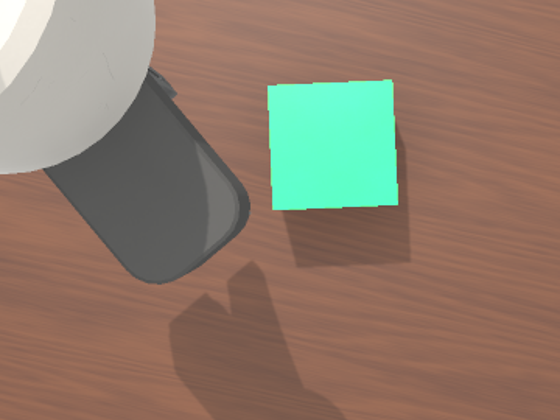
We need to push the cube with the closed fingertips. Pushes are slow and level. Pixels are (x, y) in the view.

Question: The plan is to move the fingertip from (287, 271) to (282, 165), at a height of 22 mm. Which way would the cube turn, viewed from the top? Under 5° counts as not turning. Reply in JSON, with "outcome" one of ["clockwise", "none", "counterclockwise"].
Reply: {"outcome": "clockwise"}
